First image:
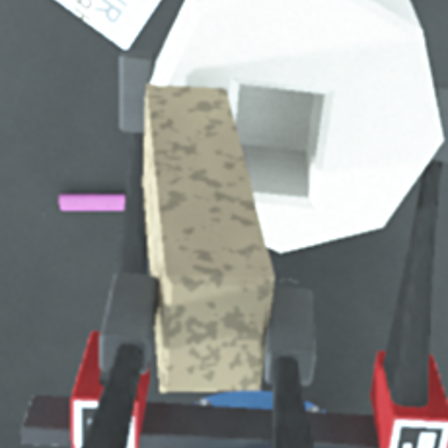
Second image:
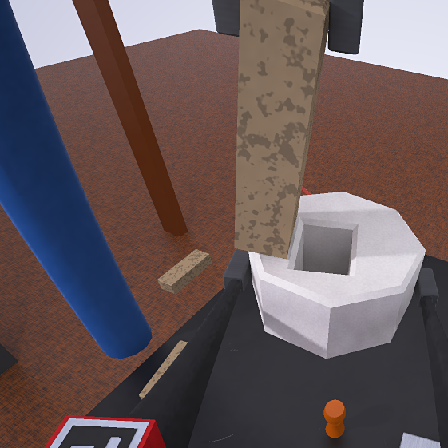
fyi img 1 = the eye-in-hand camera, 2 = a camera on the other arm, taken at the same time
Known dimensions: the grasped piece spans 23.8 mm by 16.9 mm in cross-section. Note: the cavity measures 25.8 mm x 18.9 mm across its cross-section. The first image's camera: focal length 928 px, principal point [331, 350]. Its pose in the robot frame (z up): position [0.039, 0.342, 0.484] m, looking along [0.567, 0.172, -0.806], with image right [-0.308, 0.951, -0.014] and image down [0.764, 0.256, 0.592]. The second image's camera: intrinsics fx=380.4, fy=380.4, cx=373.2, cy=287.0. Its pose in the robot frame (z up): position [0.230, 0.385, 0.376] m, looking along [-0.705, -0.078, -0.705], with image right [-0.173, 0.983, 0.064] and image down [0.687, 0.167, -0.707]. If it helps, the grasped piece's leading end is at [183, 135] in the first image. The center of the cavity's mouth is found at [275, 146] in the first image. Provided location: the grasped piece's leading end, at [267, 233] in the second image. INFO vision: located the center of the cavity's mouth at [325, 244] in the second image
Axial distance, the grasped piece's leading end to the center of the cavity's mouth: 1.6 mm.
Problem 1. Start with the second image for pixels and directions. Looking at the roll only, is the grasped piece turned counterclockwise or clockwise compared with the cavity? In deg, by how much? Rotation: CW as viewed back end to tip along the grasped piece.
0°

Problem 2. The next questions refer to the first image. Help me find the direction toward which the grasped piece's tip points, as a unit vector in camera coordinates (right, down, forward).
[-0.19, -0.63, 0.75]

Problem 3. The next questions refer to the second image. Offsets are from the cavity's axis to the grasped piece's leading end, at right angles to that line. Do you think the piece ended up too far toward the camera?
No

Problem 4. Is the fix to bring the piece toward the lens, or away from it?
Toward the lens, 4.0 mm.

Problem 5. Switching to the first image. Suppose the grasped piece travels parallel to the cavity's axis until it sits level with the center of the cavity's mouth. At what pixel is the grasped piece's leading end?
[184, 132]

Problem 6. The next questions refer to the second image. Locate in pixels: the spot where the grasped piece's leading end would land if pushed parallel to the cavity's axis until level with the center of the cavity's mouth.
[268, 236]

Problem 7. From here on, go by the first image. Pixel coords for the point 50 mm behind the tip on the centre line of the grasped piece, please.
[203, 263]

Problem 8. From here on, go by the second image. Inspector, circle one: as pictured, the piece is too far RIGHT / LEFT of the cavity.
Left

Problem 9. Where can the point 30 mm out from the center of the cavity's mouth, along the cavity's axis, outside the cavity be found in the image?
[330, 167]

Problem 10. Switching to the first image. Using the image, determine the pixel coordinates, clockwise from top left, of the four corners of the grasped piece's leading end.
[150, 86], [221, 90], [214, 180], [147, 178]

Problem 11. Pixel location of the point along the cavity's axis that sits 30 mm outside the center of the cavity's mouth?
[277, 211]

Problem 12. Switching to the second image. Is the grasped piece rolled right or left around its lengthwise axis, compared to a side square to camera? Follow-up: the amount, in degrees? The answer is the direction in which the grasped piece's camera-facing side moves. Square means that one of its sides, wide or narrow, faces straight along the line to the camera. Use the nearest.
Left, 7°

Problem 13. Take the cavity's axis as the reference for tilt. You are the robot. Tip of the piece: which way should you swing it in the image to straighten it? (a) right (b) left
a

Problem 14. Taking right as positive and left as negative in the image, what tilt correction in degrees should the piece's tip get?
8°

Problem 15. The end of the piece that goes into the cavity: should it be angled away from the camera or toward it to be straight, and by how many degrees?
Toward the camera, 3°

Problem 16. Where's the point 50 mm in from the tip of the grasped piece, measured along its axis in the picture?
[282, 87]

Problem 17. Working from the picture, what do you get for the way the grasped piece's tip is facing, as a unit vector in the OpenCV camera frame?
[-0.27, 0.65, 0.70]

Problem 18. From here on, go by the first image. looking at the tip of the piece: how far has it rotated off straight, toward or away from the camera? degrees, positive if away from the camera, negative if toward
-2°

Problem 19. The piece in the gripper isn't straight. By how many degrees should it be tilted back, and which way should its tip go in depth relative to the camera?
2°, tip away from the camera
